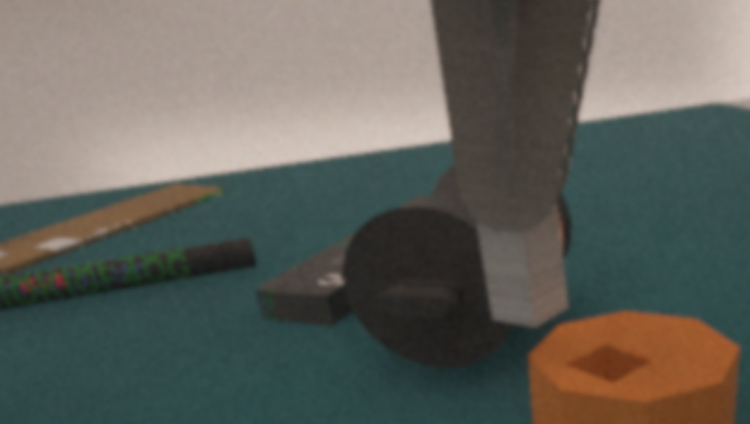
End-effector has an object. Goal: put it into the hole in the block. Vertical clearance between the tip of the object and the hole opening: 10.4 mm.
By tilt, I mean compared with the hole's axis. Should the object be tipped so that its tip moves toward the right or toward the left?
Its tip should move toward the left.
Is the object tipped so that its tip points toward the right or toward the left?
Its tip points toward the right.
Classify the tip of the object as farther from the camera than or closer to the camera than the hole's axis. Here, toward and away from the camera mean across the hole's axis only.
farther
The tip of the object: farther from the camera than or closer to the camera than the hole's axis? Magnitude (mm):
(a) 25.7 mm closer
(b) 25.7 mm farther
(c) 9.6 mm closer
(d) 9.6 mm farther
d
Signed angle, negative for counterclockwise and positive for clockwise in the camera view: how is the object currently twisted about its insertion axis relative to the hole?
-8°
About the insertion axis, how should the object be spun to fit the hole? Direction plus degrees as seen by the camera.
CW 8°
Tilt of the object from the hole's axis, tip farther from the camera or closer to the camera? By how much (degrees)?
1° closer
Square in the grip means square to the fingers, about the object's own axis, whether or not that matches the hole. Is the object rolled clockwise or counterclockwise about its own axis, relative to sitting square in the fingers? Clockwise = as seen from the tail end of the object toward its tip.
clockwise
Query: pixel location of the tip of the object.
x=530, y=313
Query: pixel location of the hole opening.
x=609, y=361
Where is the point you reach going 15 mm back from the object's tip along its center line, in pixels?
x=522, y=257
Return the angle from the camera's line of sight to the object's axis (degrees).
70
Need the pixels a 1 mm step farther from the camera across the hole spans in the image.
1.7
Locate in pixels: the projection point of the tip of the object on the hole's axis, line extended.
x=608, y=324
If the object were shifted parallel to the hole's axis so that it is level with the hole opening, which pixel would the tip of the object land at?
x=533, y=349
